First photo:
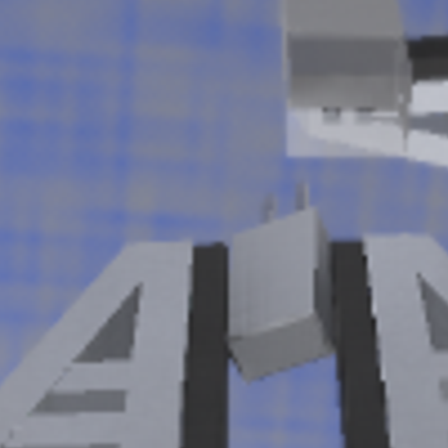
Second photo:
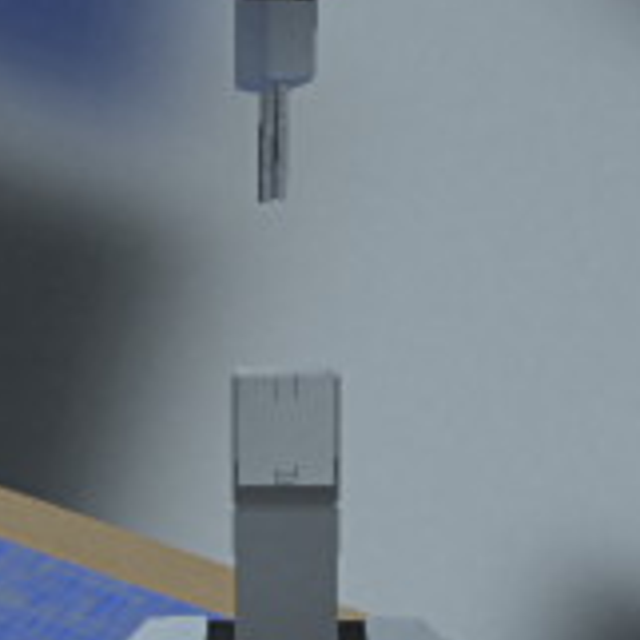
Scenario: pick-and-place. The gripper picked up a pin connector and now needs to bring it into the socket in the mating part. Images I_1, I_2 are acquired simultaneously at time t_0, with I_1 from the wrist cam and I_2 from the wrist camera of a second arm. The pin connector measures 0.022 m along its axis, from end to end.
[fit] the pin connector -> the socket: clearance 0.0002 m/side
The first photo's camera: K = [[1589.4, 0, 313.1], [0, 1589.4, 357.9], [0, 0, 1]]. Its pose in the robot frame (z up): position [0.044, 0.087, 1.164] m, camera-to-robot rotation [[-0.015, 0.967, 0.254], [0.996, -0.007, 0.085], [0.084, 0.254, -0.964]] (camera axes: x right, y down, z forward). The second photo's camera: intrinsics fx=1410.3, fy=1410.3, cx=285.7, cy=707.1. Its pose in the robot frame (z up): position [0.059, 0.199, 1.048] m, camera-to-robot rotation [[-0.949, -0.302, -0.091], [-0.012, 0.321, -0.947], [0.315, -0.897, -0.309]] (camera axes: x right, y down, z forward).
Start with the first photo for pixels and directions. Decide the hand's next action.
Swing the pin connector's back end 2° right, pivoting on its tip. Twist it 23° clockwise, as seen from its back end. Shift the pin connector 5.2 mm right. Then push it straight in.
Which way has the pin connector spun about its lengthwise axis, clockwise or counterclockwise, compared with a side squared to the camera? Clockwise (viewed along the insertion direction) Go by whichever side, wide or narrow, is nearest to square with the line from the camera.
Counterclockwise
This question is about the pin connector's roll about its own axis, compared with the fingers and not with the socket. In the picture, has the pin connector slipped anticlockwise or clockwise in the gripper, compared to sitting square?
anticlockwise
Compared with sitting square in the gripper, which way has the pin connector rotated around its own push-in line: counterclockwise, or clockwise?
It has rotated counterclockwise, by 21 degrees.
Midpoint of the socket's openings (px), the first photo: (348, 116)
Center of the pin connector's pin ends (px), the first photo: (286, 192)
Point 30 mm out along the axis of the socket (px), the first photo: (373, 315)
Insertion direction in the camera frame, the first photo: [-0.03, -0.55, 0.84]
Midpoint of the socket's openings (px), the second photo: (286, 370)
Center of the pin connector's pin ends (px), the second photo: (272, 200)
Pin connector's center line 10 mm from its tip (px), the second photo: (274, 45)
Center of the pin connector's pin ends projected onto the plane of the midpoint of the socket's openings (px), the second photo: (272, 367)
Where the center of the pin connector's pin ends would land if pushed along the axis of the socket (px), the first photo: (283, 126)
